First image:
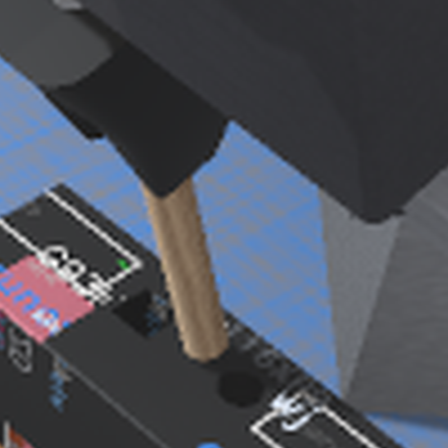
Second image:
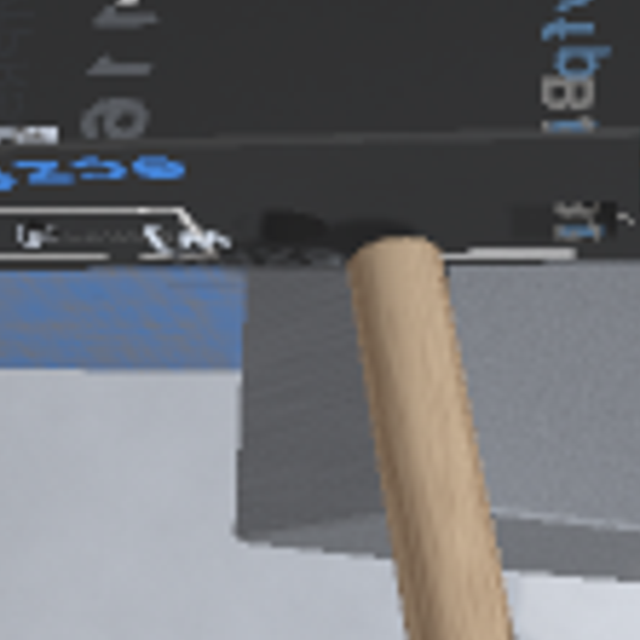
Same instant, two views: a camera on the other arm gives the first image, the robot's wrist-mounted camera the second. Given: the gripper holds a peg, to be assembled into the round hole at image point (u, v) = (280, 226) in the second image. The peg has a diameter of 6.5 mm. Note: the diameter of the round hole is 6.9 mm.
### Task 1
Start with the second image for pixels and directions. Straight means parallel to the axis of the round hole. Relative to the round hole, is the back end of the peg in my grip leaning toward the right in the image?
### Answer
Yes

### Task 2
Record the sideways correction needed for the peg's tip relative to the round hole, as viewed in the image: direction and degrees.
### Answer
Right, 9°

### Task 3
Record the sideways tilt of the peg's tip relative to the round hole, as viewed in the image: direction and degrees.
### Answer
Left, 9°

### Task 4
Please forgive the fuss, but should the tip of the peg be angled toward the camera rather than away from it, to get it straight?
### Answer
Yes

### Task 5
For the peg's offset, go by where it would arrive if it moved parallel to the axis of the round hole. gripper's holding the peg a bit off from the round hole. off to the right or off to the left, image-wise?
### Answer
to the right

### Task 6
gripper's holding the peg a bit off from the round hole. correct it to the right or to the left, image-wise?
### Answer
to the left
